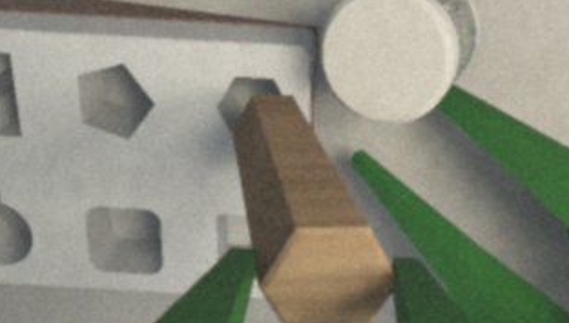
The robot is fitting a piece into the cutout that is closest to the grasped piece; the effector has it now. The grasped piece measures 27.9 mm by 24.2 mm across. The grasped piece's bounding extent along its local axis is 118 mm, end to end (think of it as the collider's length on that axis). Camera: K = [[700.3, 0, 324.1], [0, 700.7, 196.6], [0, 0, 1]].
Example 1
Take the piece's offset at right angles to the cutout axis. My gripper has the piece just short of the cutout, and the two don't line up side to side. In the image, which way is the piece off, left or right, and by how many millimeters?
Right, 8 mm
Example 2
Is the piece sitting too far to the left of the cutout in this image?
No
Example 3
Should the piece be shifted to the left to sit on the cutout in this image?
Yes
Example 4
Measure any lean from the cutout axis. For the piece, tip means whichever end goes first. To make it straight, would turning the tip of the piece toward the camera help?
Yes
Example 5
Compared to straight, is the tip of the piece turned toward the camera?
No
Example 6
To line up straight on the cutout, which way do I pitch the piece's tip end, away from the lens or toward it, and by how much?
Toward the lens, 7.9°
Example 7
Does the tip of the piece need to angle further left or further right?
Further right
